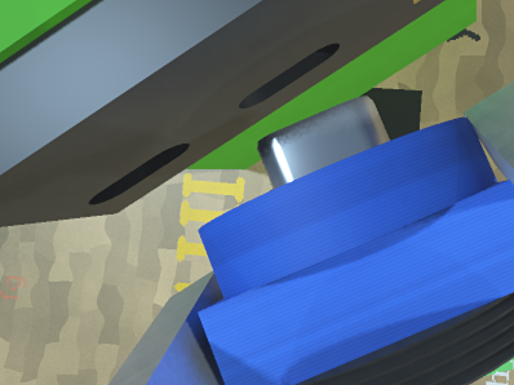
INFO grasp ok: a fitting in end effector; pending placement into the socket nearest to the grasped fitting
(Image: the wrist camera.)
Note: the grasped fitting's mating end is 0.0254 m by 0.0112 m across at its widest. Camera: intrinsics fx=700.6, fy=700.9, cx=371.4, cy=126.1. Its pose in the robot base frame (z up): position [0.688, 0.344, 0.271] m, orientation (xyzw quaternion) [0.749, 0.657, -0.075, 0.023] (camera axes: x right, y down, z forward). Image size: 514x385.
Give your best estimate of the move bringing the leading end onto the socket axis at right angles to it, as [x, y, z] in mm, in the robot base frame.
[0.3, -0.6, -7.9]
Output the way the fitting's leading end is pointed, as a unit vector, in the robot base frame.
[-0.96, -0.27, 0.00]
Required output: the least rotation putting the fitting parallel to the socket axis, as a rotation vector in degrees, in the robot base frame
[0, 0, 9]
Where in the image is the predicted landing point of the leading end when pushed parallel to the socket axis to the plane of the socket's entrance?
(282, 69)
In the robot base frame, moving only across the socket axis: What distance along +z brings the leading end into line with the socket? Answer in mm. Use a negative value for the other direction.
-7.9
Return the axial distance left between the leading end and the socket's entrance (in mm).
12.3
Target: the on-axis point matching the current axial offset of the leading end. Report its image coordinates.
(318, 124)
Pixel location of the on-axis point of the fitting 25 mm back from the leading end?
(360, 235)
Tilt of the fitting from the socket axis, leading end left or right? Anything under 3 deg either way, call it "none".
Right
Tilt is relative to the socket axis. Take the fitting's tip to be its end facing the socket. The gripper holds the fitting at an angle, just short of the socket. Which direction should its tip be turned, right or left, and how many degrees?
Left, 9 degrees
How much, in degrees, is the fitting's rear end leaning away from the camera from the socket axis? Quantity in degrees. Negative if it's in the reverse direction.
1
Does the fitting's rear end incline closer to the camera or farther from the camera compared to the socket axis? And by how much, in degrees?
1 deg farther
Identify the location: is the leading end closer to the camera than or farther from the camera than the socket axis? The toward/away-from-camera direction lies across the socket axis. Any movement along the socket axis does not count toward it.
Closer
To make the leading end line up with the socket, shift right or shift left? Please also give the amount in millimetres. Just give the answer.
0.5 mm right
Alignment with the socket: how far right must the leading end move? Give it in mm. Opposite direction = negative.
0.5
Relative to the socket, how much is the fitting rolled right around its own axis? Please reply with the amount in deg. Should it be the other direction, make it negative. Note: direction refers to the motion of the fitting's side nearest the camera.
6
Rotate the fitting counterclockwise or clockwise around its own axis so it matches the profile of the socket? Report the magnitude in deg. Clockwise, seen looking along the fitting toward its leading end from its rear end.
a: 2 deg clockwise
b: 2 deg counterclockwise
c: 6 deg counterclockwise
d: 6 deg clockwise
c
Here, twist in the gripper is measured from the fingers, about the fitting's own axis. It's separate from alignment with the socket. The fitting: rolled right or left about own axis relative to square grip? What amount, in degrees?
6 deg right
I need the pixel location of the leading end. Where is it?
(313, 119)
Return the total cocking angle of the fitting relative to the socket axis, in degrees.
9
